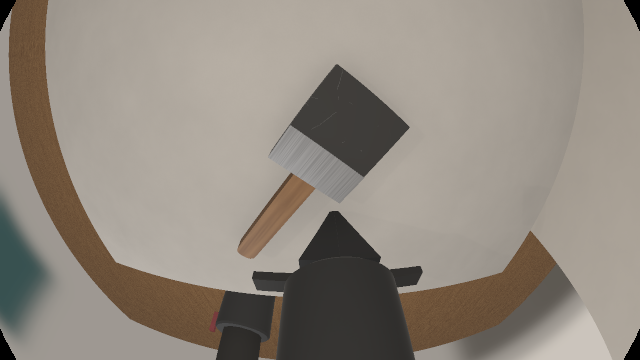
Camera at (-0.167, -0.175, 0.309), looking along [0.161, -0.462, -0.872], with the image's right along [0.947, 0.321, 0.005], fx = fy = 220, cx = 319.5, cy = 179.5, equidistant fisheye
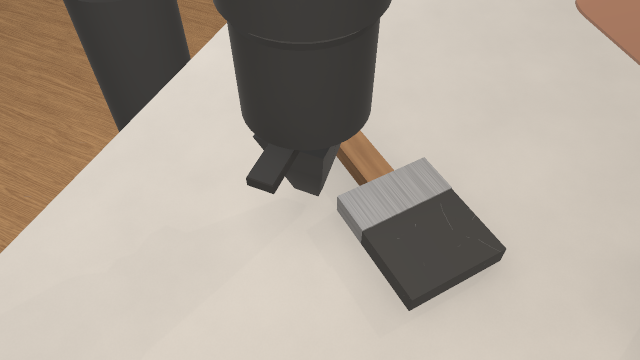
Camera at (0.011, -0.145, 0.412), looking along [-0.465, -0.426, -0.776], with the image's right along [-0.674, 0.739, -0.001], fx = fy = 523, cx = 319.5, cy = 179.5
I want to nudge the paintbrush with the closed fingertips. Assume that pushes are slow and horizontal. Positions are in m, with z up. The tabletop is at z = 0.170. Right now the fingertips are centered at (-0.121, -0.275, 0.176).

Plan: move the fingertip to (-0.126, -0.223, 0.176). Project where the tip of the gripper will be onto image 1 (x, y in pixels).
(354, 159)

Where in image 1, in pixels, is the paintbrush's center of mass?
(311, 170)

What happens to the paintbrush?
It slides, and turns counterclockwise by about 20° (seen from above).
